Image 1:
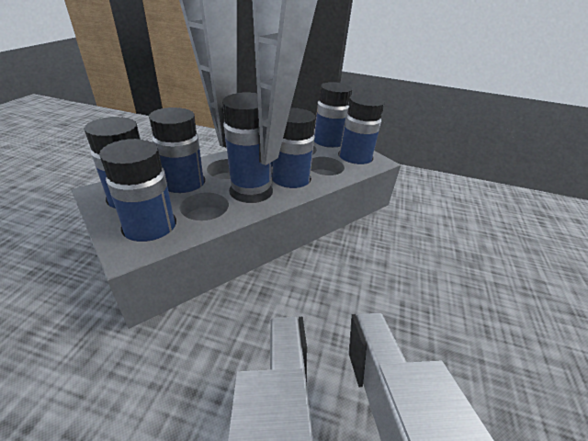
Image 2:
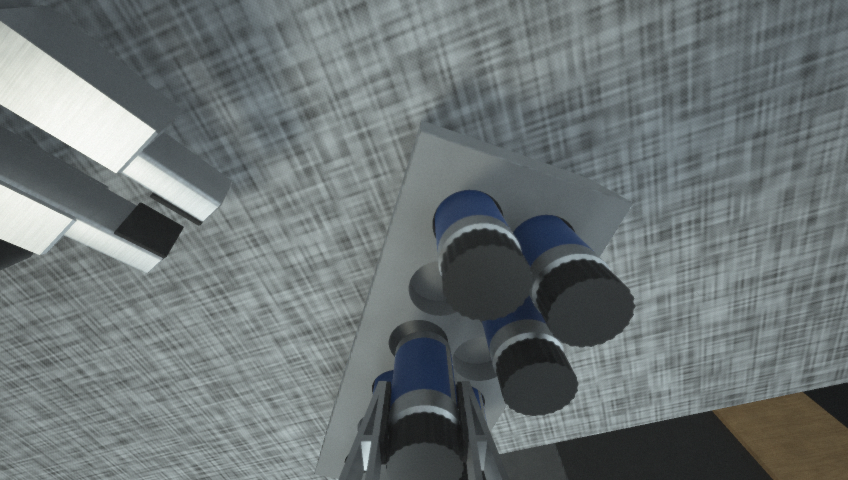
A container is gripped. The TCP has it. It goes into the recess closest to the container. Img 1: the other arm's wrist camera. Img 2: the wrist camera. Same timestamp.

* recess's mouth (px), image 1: (251, 190)
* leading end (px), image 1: (251, 185)
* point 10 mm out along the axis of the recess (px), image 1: (251, 178)
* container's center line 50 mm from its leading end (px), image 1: (246, 116)
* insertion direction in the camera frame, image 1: [-0.07, 0.78, 0.62]
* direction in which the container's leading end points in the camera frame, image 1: [-0.03, 0.75, 0.66]
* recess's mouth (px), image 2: (418, 343)
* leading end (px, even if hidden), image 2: (423, 351)
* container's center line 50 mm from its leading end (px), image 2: (424, 443)
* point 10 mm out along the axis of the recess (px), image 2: (418, 358)
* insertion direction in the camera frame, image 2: [0.00, -0.42, 0.91]
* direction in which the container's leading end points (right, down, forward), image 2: [-0.01, -0.37, 0.93]
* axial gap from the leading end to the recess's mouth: 1.7 mm
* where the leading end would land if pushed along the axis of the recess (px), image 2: (423, 348)
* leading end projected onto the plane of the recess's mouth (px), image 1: (251, 187)
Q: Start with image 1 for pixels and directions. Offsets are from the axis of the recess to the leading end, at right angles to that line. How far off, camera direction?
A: 4.1 mm too far from the camera.
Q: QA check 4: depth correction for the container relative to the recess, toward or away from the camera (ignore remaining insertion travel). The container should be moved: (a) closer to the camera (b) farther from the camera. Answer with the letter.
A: a
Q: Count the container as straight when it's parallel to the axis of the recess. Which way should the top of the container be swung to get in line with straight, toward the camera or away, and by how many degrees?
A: Away from the camera, 2°
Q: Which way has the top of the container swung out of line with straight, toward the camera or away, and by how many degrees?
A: Toward the camera, 2°
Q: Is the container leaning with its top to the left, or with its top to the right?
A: Top to the left
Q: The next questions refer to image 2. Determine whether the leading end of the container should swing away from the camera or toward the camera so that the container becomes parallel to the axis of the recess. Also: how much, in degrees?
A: toward, 3°
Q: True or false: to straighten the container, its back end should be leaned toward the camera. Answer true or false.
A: false
